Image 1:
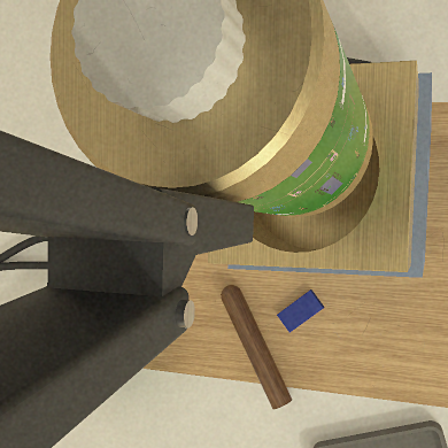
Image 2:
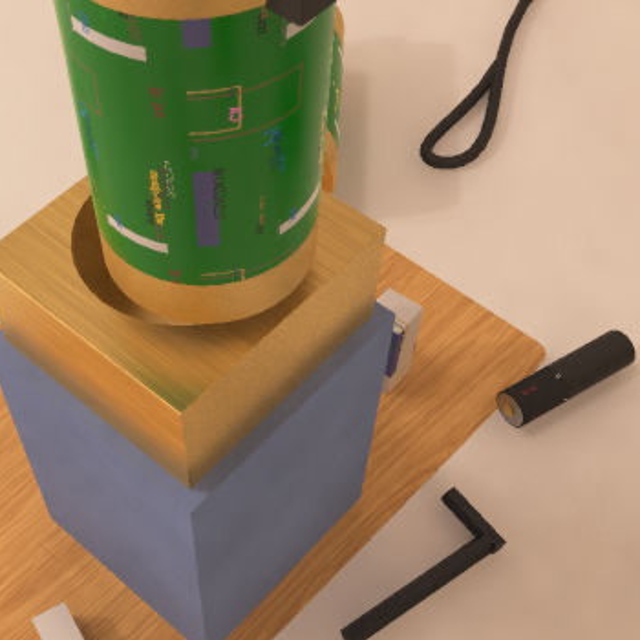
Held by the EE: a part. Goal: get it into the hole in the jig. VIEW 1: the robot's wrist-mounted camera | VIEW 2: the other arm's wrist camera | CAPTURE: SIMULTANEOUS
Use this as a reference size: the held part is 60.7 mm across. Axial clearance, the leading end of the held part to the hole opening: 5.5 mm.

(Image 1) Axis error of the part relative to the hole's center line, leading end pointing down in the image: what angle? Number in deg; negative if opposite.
1

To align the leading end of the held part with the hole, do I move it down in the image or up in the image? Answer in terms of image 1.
down

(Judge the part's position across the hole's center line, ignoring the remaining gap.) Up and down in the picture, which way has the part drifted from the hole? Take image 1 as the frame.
Up

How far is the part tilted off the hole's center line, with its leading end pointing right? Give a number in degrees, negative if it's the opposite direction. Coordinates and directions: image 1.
-1

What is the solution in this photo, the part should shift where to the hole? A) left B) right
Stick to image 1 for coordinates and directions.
A

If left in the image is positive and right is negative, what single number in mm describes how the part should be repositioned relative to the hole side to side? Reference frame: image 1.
+2 mm
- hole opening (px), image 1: (297, 171)
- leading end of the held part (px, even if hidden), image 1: (298, 142)
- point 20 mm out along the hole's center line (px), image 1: (285, 166)
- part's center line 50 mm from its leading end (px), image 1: (265, 117)
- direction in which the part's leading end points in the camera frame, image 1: [0.26, -0.07, 0.96]
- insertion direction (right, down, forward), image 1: [0.28, -0.08, 0.96]
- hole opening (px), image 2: (186, 233)
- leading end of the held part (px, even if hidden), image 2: (209, 242)
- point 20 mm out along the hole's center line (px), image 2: (182, 183)
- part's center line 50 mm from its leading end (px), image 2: (201, 102)
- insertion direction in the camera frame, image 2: [0.05, 0.52, 0.85]
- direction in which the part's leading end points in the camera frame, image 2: [0.05, 0.50, 0.86]
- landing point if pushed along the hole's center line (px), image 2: (210, 255)
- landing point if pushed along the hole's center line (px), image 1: (301, 144)
